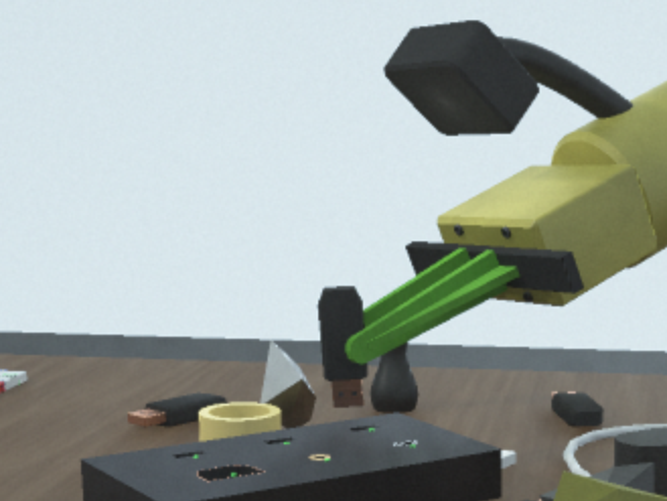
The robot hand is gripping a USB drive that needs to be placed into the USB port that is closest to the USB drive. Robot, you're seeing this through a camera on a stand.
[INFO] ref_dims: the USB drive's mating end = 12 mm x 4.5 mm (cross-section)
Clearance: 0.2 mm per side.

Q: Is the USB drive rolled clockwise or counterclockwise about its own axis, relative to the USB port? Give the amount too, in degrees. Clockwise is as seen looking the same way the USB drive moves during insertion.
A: Can't tell exactly from this view: somewhere between 45° clockwise and 13° clockwise. A closer look or another angle would help.

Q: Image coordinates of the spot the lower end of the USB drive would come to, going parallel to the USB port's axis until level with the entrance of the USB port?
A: [349, 423]

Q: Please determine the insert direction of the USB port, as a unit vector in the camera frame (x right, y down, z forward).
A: [-0.01, 0.95, 0.30]

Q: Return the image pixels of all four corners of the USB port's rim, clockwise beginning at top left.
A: [347, 428], [374, 424], [380, 427], [354, 431]

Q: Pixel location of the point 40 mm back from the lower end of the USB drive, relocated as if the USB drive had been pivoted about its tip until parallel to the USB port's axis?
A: [346, 306]

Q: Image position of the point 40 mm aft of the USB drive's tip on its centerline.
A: [340, 308]

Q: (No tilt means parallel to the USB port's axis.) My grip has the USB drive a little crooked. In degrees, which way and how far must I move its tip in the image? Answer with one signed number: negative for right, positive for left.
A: 3°

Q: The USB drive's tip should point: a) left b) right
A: a

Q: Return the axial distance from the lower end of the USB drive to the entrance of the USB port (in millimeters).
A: 7.3 mm

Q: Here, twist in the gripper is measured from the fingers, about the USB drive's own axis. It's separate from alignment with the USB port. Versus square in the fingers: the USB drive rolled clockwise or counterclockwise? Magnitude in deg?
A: Unclear from this view: probably between 44° clockwise and 12° clockwise. I'd look again from closer, or from another side.

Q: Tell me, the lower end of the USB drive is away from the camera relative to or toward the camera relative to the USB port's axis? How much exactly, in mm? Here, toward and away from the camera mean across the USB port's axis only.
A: Can't tell exactly from this view: probably between 3.0 mm away and 18.0 mm away. A closer look or another angle would help.

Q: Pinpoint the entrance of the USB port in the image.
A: [364, 428]

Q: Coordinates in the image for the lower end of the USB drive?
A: [348, 405]

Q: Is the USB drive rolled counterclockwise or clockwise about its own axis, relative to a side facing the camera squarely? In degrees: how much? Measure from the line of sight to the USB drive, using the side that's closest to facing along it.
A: Can't tell exactly from this view: probably between 15° clockwise and 17° counterclockwise. I'd look again from closer, or from another side.

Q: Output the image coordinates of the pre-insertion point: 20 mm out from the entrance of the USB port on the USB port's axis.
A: [363, 378]

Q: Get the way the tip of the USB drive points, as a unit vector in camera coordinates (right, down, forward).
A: [0.04, 0.92, 0.38]

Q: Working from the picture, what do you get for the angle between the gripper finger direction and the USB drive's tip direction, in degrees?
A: 74°
